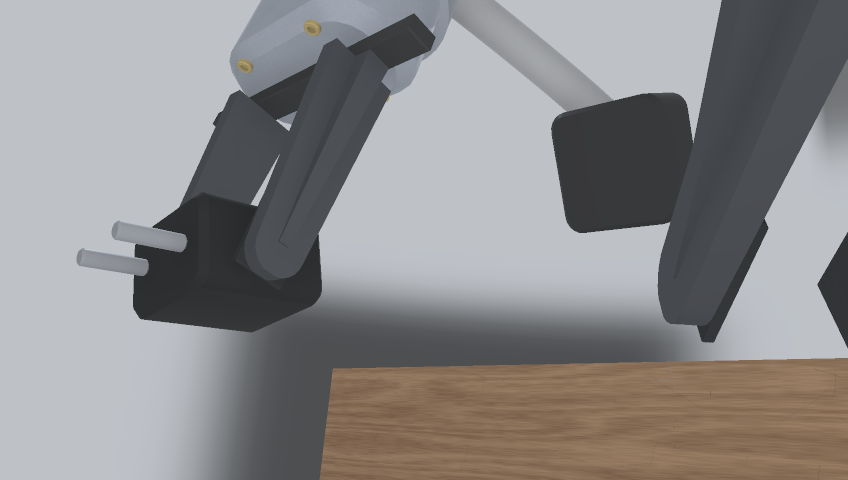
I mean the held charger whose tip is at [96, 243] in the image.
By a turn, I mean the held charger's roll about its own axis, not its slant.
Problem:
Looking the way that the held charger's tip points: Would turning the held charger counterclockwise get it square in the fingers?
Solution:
yes
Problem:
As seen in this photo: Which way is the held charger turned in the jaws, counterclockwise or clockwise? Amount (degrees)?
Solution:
counterclockwise, 10.9°
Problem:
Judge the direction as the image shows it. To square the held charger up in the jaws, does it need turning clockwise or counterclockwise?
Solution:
clockwise
